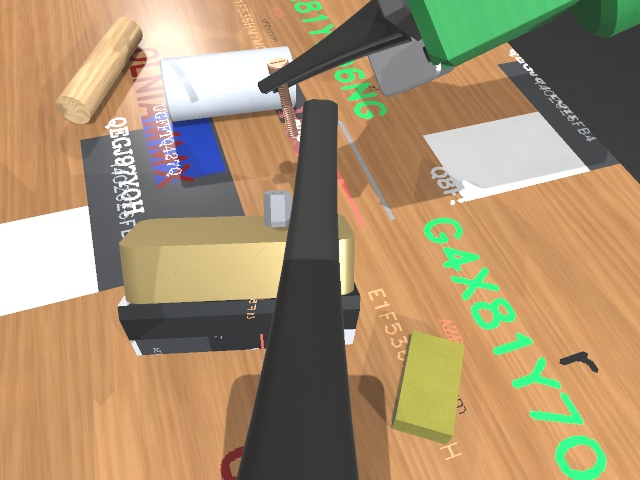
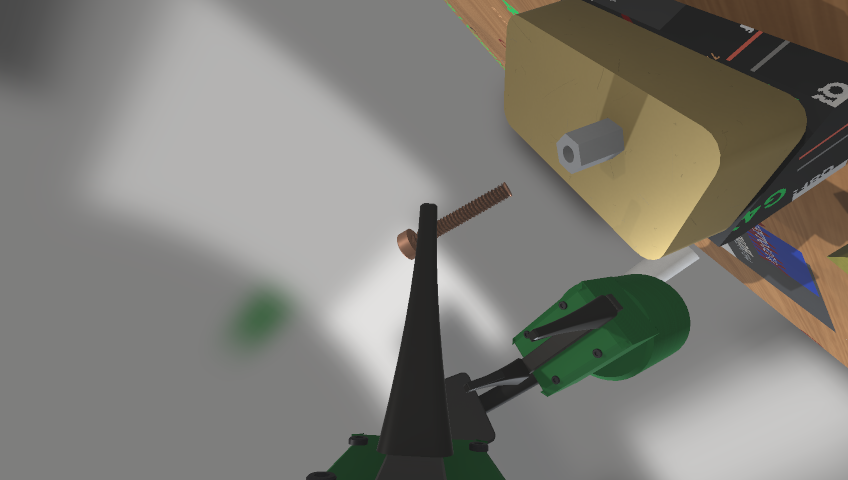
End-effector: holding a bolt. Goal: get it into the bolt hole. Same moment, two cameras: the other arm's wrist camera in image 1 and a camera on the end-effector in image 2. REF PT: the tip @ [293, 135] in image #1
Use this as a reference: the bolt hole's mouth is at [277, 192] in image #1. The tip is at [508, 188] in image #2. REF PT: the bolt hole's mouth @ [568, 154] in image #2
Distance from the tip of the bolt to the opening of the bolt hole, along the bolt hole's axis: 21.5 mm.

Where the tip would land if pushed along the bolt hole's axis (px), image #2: [588, 158]

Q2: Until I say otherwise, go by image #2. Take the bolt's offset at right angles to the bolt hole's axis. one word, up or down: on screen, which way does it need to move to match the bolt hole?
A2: up

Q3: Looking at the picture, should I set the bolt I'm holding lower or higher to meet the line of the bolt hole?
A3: higher

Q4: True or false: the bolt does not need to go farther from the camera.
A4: False

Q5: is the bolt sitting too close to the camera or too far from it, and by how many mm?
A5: too close to the camera, 7 mm
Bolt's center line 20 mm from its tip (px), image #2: [437, 229]
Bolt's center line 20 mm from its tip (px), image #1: [283, 89]
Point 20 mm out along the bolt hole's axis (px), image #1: [275, 140]

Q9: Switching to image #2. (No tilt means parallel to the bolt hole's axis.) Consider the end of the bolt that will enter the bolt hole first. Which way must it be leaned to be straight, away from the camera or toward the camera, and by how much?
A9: Away from the camera, 27°

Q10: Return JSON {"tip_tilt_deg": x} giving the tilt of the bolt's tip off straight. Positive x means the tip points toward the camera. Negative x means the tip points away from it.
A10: {"tip_tilt_deg": 27}
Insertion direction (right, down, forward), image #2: [0.92, -0.36, 0.13]
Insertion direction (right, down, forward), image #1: [0.01, 0.96, 0.28]
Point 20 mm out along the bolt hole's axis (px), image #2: [499, 179]
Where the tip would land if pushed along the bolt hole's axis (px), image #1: [294, 190]

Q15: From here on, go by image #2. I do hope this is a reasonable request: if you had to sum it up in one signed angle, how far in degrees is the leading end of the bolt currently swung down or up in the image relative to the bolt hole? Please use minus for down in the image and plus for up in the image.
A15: +10°

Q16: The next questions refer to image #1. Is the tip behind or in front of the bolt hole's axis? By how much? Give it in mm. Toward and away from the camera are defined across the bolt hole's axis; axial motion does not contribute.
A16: 4 mm behind

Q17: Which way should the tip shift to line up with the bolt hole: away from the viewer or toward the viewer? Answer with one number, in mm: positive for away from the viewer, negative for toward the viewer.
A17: -4
